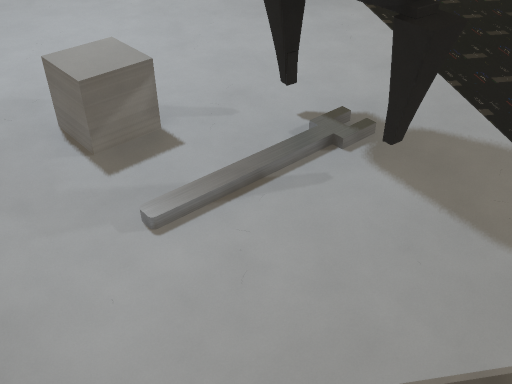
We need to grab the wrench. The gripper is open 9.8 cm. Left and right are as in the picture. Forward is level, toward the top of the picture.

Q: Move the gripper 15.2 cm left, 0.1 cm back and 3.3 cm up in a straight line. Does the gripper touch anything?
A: Yes.
